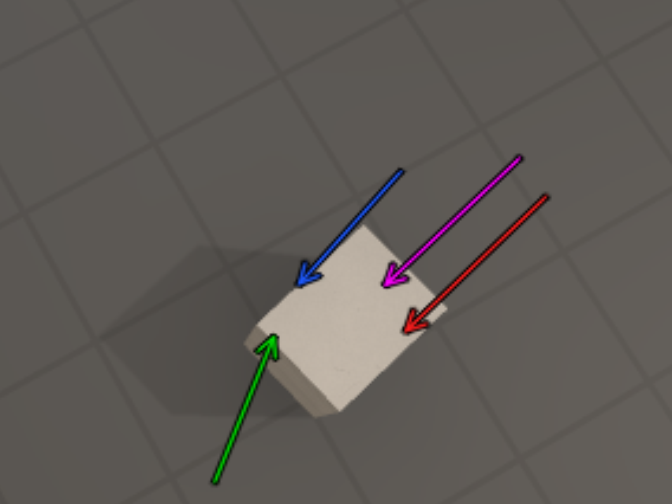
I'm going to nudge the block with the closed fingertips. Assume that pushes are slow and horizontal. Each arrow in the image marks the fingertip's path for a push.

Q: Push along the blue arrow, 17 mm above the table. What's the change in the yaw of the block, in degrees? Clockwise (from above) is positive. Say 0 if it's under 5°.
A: -53
